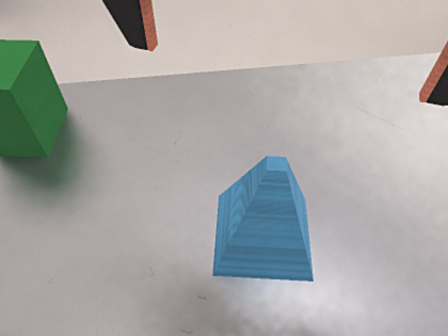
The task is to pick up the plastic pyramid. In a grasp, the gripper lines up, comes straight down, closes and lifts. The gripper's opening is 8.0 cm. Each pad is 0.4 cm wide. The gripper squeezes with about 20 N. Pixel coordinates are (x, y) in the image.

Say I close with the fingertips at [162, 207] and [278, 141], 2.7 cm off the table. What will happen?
The fingers miss it, and close on air.
